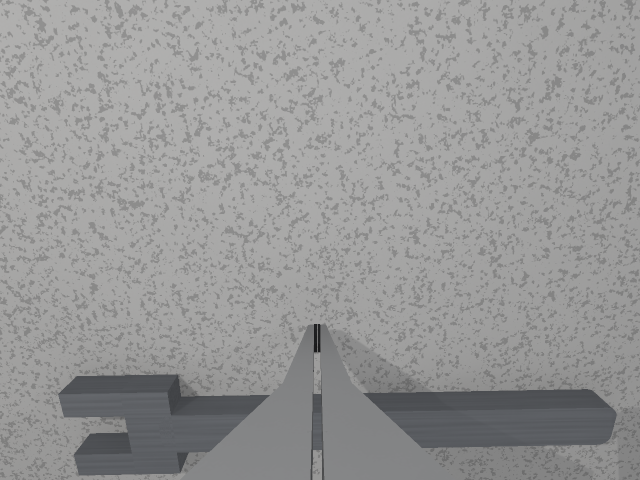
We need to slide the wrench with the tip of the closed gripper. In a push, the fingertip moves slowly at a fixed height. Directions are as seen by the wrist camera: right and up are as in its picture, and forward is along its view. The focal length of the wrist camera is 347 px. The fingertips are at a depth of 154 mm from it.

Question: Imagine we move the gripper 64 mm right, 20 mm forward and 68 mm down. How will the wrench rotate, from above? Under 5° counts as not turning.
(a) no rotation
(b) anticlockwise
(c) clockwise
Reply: c

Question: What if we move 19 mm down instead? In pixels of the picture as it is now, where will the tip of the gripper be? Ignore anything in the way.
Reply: [317, 371]
